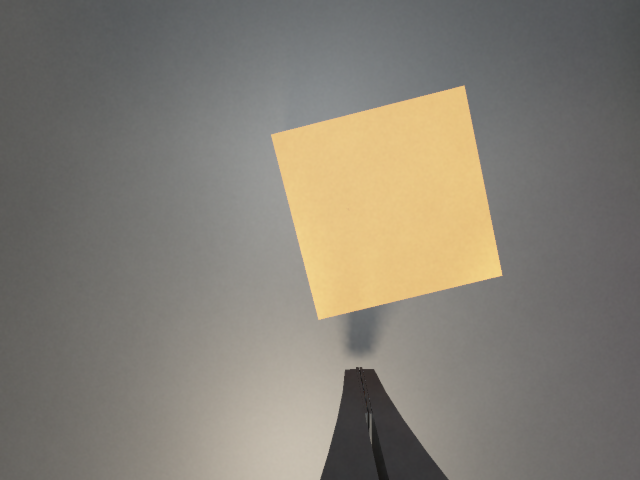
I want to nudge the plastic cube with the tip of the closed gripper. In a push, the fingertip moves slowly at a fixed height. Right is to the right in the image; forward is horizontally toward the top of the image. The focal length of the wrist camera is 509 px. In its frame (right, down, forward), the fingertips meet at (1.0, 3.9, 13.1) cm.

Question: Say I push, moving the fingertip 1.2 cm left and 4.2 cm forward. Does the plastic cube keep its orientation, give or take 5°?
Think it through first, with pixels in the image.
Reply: The push goes from (359, 392) to (314, 229).
In the image, it goes mostly up.
The center of mass is at (377, 199).
The push's line passes left of the center of mass.
Pushing up, left of the center of mass, turns it clockwise.
Answer: No

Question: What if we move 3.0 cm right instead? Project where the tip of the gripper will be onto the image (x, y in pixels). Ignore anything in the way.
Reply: (473, 391)

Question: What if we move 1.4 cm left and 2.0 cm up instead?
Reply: (301, 431)

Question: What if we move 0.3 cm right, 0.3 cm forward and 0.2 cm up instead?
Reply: (373, 383)
